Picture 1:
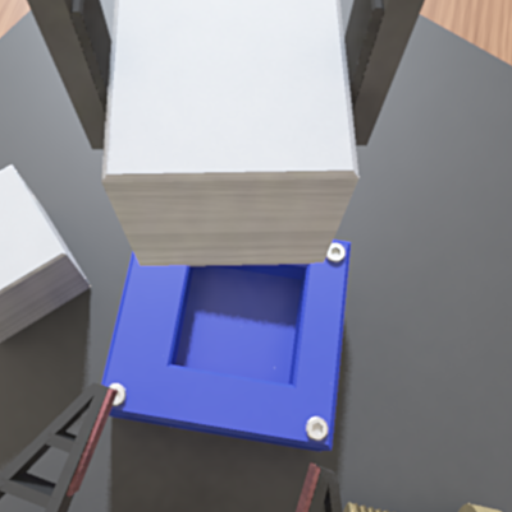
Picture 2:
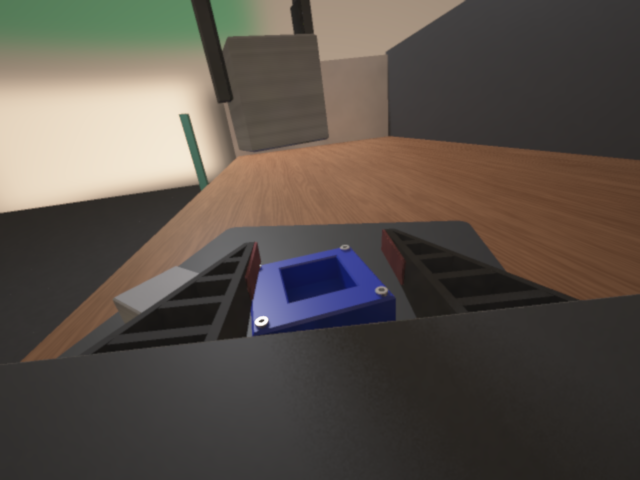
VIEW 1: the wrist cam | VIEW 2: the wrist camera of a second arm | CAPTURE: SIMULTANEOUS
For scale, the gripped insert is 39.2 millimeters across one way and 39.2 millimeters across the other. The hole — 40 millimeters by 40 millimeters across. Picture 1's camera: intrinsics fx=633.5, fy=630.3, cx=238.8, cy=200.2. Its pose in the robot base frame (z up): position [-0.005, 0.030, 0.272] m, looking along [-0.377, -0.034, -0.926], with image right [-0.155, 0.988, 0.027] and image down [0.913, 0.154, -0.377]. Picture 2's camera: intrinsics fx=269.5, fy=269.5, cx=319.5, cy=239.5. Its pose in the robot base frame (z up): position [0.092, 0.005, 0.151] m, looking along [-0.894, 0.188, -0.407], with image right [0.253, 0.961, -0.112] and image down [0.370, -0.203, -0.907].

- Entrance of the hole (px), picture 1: (241, 313)
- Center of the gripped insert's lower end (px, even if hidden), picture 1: (230, 183)
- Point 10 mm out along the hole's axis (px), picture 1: (242, 307)
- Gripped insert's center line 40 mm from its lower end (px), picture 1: (228, 84)
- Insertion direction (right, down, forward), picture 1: [-0.03, 0.38, 0.93]
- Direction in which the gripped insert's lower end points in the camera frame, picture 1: [-0.01, 0.40, 0.92]
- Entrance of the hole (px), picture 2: (315, 275)
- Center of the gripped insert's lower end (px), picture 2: (281, 145)
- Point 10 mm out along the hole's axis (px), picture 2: (313, 261)
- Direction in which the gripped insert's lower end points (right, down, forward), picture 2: [0.14, 0.91, 0.39]
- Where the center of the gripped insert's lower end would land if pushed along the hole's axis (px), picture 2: (301, 269)
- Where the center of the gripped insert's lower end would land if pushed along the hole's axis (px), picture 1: (227, 275)

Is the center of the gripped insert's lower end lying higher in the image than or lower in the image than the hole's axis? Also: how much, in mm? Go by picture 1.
Higher, 13.3 mm

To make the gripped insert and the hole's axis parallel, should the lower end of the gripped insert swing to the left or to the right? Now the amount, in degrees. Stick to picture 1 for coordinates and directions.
Left, 1 degree

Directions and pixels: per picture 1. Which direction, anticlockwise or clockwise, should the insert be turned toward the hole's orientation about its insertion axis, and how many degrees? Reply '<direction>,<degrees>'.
clockwise,10

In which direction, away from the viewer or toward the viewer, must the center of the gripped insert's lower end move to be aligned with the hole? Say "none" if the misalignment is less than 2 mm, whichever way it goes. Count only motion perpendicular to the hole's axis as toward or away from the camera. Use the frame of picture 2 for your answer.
Toward
